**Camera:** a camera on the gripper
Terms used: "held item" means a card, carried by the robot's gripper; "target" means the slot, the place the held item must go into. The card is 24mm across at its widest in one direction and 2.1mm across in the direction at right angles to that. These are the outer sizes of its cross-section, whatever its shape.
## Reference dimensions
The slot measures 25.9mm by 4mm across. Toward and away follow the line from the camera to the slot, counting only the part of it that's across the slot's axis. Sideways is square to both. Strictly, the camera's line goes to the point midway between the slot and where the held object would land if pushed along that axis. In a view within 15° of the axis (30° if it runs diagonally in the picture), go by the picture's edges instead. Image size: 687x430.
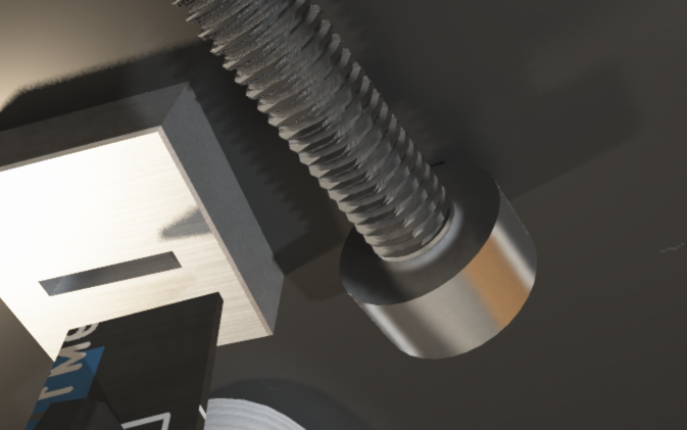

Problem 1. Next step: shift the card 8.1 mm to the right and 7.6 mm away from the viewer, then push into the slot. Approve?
No. That move goes the wrong way. Tilt the card's back end 5° to the left and 4° away from the viewer, pivoting on its leading end. Twist it 3° anticlockwise, as seen from its back end. Shift the card 8.1 mm to the left and 7.6 mm away from the viewer. Then slide it straight in.
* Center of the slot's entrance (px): [109, 274]
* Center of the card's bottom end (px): [146, 314]
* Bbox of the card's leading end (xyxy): [69, 290, 223, 337]
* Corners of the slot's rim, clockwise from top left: [37, 281], [172, 250], [182, 267], [49, 296]
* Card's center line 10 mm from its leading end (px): [130, 368]
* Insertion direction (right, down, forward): [0.00, -0.50, 0.87]
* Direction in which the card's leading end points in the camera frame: [-0.11, -0.48, 0.87]
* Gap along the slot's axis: 11.3 mm
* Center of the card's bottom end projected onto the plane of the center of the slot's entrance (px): [168, 262]
